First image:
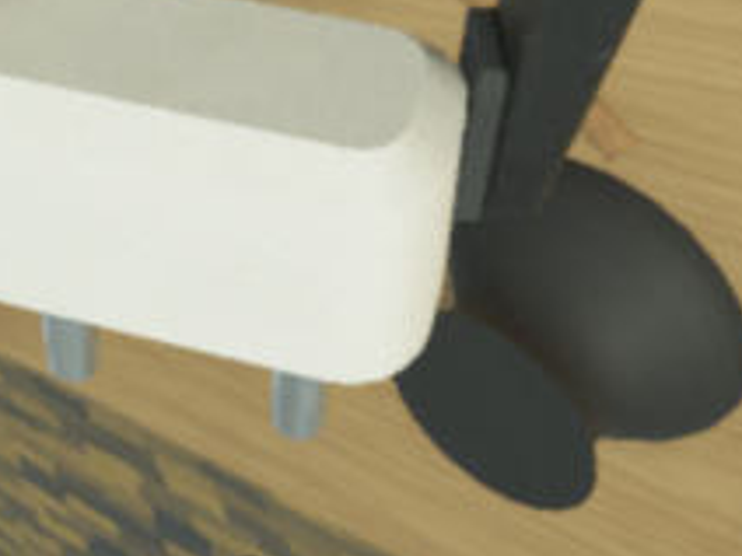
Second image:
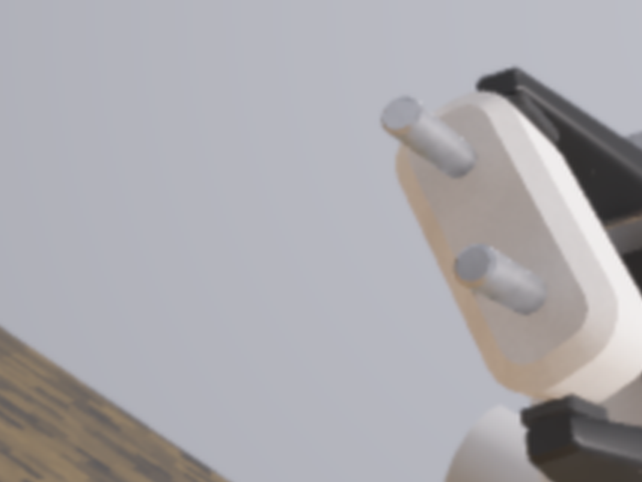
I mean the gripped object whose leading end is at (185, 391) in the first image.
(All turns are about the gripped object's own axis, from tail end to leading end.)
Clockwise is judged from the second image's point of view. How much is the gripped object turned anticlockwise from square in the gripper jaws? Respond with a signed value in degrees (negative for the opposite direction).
17
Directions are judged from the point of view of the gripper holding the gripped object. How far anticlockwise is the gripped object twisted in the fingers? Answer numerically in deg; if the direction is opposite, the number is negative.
-17
